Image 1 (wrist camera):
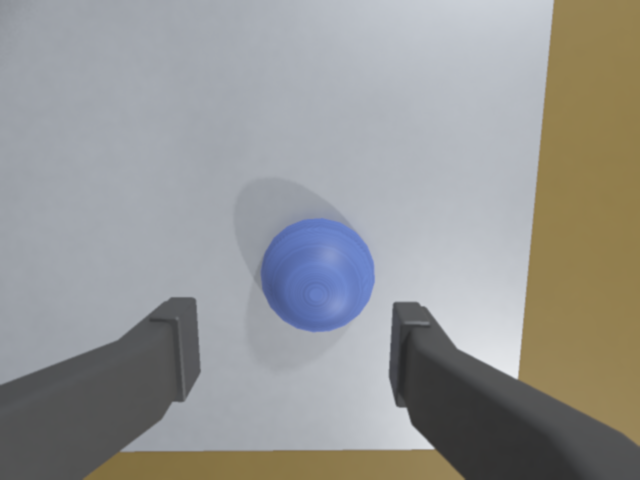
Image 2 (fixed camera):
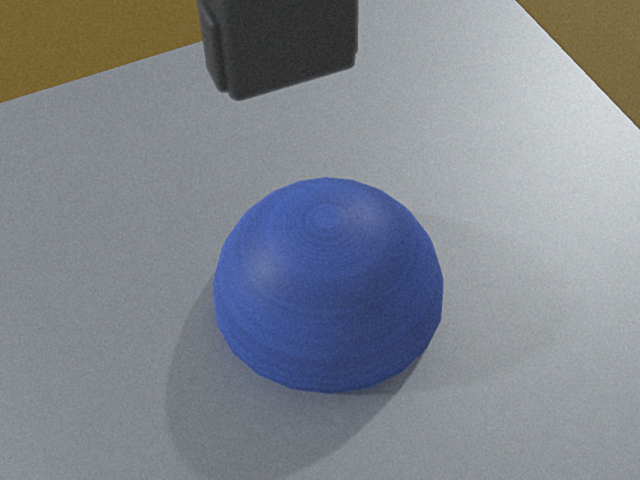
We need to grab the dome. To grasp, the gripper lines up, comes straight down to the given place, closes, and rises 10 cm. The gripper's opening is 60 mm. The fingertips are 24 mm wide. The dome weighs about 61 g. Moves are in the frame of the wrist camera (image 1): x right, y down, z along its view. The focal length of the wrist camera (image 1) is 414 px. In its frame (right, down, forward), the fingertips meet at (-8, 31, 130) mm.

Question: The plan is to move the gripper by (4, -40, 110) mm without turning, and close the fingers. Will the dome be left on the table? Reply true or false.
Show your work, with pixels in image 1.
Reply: Open fingertips: (261, 222) and (365, 224)
Their height above the table: 18 mm
Way in: clear.
The fingers overlap it by 8 mm from their tips.
They meet a corner or a slope.
That's too steep for friction to hold.
Answer: true

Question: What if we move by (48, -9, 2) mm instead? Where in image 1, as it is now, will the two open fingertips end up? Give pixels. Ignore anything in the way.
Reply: (350, 307) and (539, 310)

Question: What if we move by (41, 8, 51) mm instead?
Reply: (326, 327) and (464, 329)

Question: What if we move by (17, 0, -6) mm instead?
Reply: (248, 341) and (449, 345)

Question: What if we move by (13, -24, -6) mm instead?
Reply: (237, 261) and (438, 264)

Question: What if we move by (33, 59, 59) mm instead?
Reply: (309, 435) and (440, 438)

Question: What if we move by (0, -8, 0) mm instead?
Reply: (199, 311) and (390, 315)

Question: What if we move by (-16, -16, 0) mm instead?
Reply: (148, 286) and (339, 290)
